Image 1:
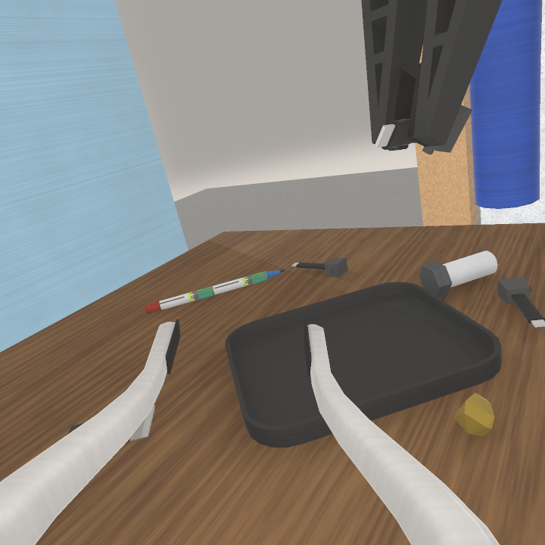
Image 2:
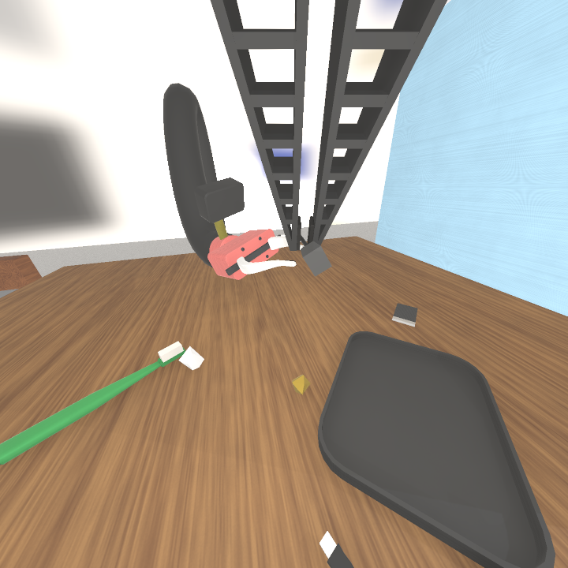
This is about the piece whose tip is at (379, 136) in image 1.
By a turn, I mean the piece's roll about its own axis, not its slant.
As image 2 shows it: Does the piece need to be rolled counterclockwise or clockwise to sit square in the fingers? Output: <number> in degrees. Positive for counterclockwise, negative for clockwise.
-31

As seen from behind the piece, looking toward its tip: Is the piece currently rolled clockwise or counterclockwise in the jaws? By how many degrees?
counterclockwise, 31 degrees

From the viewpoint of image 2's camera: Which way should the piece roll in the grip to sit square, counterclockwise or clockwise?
clockwise

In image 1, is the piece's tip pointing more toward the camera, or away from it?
toward

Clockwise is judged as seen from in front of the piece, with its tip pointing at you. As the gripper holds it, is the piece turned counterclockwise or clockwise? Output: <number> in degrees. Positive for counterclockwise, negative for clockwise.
-31
